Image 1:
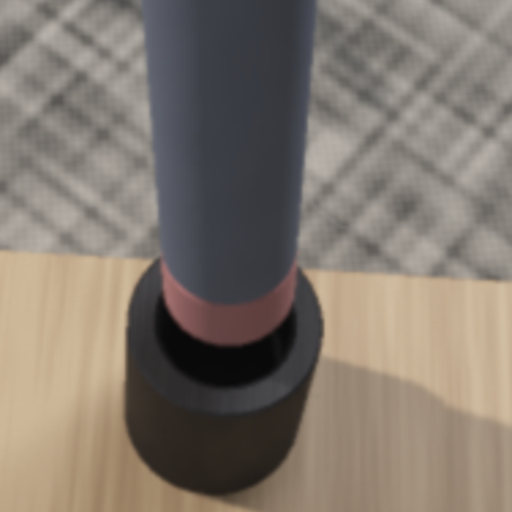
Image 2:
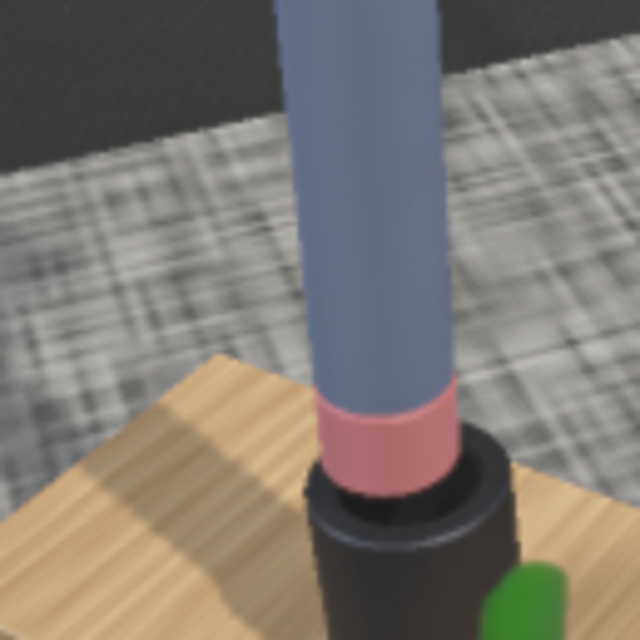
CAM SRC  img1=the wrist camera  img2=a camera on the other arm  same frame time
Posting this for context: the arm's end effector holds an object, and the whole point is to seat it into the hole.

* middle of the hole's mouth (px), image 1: (225, 322)
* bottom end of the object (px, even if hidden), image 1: (229, 287)
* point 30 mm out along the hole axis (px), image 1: (243, 199)
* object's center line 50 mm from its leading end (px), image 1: (229, 47)
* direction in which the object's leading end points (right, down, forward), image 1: [0.00, 0.51, 0.86]
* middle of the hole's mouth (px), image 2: (407, 476)
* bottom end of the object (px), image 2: (390, 456)
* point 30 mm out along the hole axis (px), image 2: (377, 249)
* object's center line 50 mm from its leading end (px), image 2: (360, 52)
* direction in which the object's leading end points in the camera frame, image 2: [-0.03, 0.82, 0.58]
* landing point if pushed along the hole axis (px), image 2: (394, 488)
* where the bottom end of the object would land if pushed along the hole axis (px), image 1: (226, 304)
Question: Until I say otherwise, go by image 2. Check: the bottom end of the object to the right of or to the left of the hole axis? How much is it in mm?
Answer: left, 1.5 mm
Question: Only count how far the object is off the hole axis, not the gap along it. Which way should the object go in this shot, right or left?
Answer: It should go right.
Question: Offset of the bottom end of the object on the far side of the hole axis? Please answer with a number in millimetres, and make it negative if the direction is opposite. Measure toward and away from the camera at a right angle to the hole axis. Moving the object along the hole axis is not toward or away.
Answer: -1.6
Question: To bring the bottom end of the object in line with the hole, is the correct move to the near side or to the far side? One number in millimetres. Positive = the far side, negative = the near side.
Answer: +1.6
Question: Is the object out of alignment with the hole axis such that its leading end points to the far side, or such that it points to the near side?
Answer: far side
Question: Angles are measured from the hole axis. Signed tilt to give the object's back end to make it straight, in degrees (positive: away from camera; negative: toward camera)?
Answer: +2.2°
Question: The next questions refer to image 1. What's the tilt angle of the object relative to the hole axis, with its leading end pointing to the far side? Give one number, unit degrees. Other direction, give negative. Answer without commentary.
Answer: +0.6
